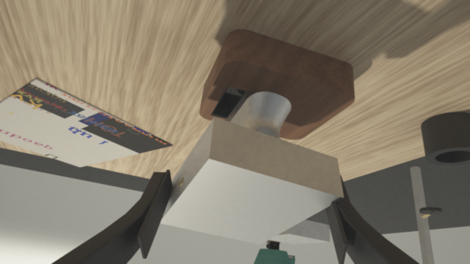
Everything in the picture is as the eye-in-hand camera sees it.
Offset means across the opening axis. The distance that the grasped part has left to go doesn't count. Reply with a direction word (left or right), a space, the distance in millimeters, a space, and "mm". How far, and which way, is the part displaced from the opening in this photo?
right 6.2 mm
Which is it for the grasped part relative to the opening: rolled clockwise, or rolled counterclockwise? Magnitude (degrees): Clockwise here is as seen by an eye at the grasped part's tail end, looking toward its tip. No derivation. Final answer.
clockwise, 5°
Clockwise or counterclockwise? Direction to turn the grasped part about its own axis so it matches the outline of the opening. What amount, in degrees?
counterclockwise, 5°
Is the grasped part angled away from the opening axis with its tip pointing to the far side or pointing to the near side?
far side
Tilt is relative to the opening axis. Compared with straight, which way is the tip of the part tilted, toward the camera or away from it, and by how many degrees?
Away from the camera, 12°
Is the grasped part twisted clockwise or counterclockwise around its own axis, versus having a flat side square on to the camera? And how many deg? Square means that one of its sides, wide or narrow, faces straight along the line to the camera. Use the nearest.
clockwise, 25°
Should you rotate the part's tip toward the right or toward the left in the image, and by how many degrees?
Toward the right, 2°
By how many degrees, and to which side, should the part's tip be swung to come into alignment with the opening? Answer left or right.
2 degrees, right
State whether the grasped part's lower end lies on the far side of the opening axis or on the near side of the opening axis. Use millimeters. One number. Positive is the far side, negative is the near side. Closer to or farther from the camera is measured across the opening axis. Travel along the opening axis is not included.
-1.3
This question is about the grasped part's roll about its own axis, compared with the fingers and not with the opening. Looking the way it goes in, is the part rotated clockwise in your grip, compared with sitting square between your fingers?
Yes
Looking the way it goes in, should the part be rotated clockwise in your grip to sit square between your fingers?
No
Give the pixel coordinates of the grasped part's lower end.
[245, 113]
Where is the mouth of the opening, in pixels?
[233, 105]
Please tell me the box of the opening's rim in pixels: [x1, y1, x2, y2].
[212, 87, 257, 121]
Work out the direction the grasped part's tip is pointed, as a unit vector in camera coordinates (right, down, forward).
[0.06, -0.79, 0.60]
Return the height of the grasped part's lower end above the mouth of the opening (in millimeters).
4.0 mm
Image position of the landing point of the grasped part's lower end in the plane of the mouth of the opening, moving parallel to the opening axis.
[246, 105]
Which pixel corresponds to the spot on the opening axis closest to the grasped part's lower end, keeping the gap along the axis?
[232, 113]
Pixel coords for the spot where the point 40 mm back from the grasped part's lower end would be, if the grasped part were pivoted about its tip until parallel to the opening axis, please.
[236, 197]
